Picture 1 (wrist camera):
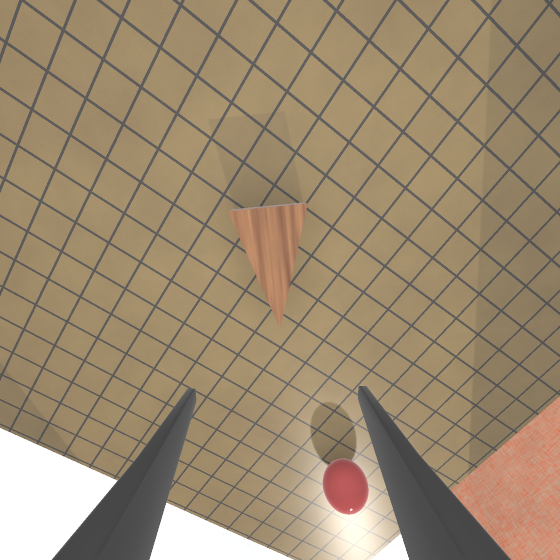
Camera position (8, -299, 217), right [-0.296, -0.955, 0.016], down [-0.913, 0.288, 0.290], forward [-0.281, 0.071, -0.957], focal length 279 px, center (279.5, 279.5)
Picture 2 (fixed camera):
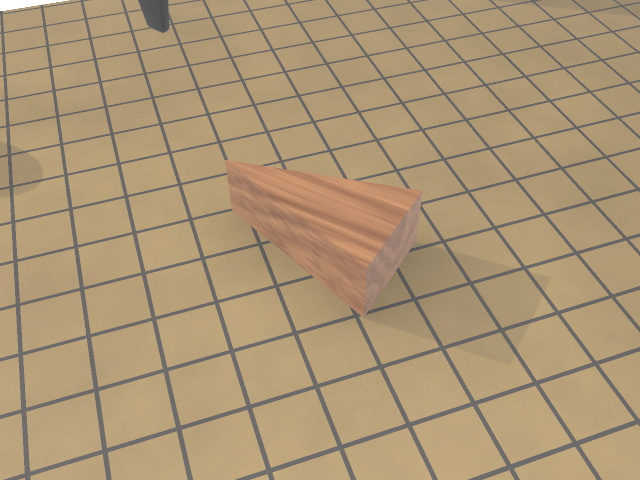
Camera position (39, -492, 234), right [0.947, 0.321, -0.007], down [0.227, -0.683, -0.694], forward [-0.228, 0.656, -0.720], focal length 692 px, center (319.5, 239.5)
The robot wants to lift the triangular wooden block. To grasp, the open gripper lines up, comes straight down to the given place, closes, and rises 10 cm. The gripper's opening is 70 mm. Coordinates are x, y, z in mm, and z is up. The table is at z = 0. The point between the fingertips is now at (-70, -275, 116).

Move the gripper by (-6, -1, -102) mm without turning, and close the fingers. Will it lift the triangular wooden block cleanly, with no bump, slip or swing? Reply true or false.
true
